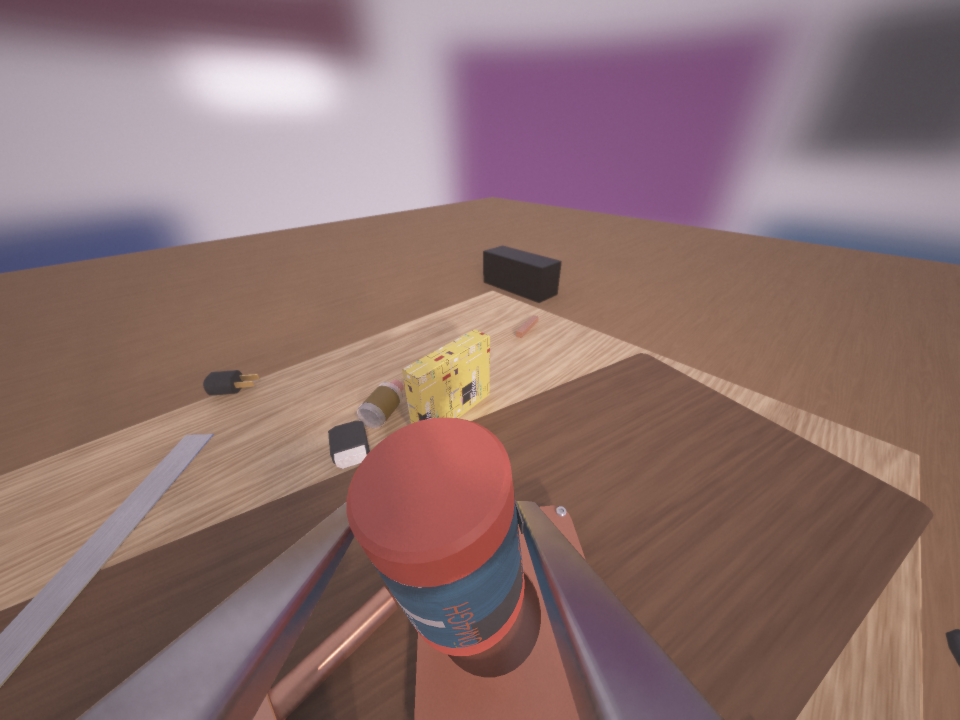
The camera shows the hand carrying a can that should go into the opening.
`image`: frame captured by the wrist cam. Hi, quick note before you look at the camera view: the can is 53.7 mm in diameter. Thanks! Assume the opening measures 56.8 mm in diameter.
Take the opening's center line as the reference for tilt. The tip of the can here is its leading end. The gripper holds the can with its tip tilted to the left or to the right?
The tip is tilted to the right.
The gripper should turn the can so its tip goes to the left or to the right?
So the tip goes to the left.
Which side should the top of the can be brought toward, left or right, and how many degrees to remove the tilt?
Right, 7°
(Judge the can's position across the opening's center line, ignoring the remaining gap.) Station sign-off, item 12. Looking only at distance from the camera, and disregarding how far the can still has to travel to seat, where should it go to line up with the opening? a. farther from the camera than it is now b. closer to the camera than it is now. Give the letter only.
a
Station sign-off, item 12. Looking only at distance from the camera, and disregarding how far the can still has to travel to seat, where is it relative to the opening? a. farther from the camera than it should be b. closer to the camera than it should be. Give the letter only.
b
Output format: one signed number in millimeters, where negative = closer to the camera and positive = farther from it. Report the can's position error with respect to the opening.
-4.6
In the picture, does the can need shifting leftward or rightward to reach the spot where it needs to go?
It needs shifting rightward.
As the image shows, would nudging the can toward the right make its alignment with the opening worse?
No
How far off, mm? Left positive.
10.4 mm
